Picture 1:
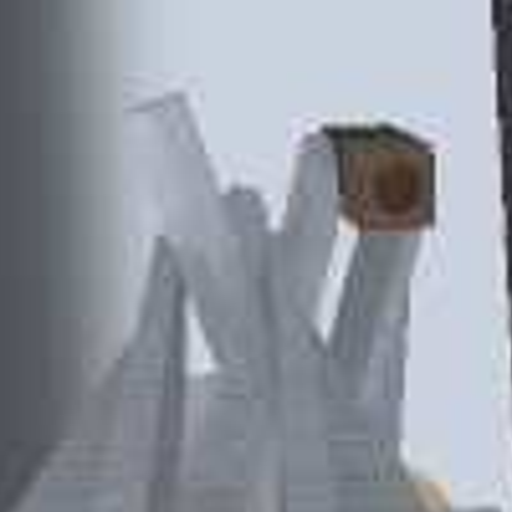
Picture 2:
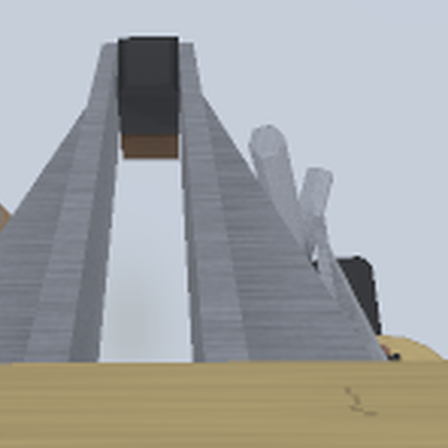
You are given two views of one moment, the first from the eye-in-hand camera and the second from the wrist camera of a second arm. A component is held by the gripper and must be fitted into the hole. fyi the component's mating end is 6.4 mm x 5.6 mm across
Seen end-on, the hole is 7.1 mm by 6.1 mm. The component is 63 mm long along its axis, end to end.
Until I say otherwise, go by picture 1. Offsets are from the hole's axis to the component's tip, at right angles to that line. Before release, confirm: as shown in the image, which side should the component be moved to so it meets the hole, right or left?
Right
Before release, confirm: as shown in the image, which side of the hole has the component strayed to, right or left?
Left
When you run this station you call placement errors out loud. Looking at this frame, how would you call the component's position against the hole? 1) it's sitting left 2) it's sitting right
1
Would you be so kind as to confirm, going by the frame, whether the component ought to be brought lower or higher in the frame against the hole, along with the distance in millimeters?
Higher, 2 mm
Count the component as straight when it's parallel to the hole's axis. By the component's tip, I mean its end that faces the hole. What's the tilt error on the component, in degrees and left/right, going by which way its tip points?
10° right
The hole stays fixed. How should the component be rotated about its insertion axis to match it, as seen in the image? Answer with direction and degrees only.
clockwise 19 degrees
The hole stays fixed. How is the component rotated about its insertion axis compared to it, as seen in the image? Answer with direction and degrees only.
counterclockwise 19 degrees
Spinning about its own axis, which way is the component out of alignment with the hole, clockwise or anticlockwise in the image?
It's out anticlockwise.
